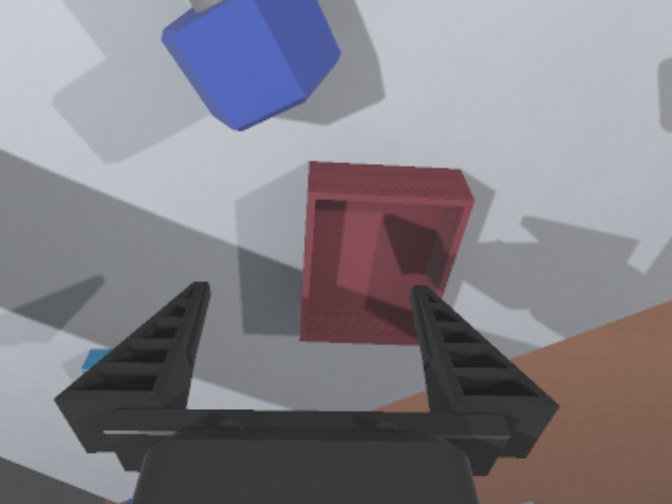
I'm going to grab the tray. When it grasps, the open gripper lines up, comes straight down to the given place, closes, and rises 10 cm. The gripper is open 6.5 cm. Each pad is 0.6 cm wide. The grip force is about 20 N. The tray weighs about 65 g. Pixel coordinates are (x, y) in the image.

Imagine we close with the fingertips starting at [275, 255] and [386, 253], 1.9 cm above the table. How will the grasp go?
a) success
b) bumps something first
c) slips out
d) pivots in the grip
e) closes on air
a
